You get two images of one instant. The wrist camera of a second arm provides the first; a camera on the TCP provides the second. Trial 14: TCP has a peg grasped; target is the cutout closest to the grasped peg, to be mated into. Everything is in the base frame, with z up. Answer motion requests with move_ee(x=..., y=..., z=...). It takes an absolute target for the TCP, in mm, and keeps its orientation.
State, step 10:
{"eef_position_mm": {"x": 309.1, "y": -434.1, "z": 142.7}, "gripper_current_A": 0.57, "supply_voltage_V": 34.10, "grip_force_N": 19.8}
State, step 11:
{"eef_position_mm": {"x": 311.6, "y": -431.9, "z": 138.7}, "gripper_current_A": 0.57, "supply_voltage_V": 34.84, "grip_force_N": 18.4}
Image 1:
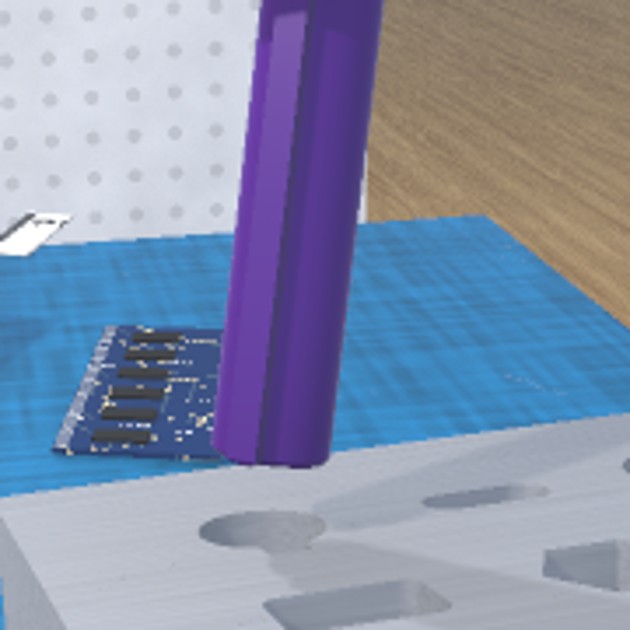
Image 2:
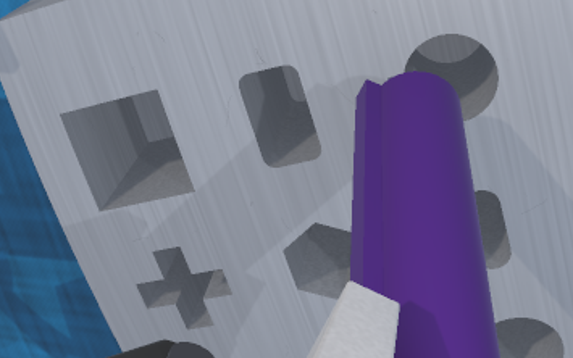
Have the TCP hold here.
move_ee(x=311.6, y=-431.9, z=138.7)
